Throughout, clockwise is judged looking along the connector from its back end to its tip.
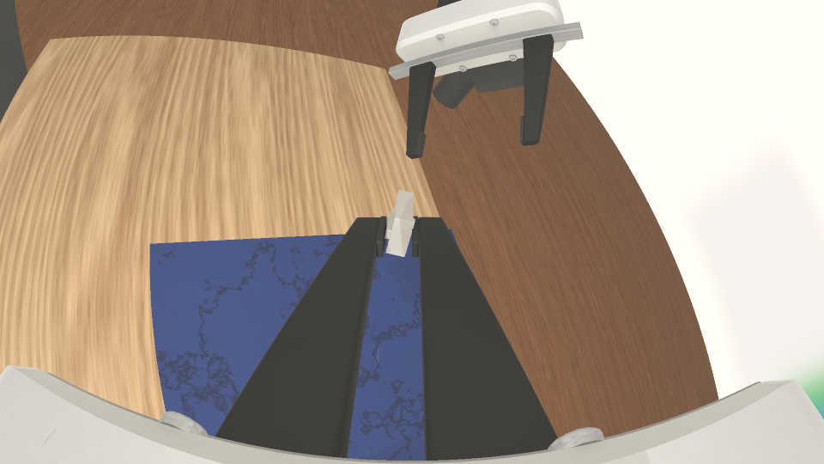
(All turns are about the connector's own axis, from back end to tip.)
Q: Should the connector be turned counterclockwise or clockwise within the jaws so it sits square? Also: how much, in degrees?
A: 15 deg counterclockwise
